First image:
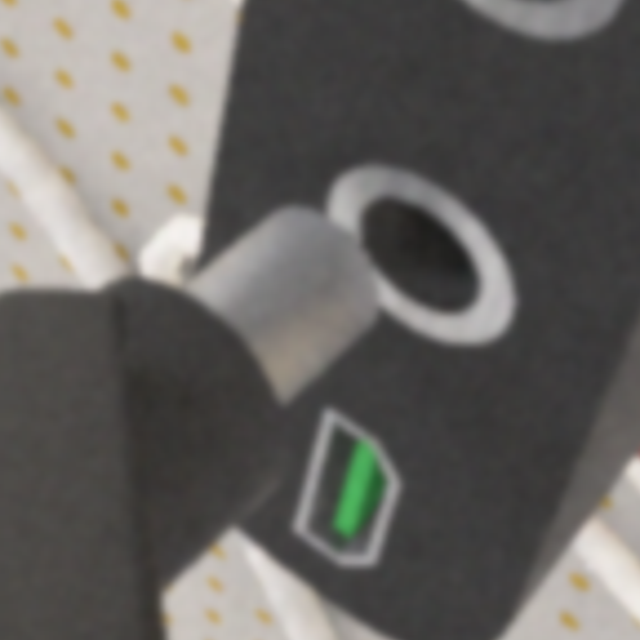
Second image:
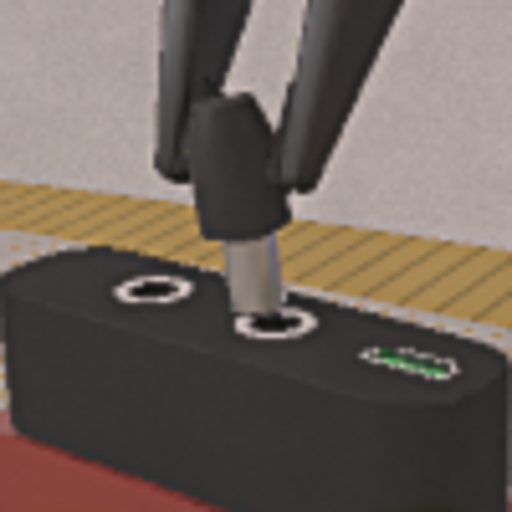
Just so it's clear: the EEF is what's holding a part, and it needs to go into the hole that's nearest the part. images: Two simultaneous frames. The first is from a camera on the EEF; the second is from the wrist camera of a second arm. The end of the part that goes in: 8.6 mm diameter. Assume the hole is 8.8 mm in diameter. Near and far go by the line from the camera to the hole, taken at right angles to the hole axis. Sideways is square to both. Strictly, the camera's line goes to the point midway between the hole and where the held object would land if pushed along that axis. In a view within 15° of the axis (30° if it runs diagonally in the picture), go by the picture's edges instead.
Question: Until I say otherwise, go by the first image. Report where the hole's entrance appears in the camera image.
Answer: (419, 255)

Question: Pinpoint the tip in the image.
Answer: (332, 260)

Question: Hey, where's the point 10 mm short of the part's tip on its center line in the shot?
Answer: (227, 351)

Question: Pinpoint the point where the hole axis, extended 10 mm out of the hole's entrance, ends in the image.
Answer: (321, 364)

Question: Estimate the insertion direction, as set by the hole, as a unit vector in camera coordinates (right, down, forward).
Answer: [0.58, -0.54, 0.62]

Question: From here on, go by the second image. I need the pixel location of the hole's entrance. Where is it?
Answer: (275, 323)

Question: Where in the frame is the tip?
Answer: (261, 312)

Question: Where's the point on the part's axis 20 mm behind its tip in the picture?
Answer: (239, 190)

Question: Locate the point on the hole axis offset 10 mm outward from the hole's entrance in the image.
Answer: (272, 264)

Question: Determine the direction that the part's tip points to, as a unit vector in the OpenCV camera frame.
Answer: [0.15, 0.90, 0.42]

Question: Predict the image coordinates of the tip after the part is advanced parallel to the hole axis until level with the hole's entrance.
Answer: (262, 331)

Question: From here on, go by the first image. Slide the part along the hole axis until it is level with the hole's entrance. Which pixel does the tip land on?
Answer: (363, 227)

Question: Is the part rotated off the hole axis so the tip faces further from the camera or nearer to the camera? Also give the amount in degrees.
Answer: Further, 6.7 degrees

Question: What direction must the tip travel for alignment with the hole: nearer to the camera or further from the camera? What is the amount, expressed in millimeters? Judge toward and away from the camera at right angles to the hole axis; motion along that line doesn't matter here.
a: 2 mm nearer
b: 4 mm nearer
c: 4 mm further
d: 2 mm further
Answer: a
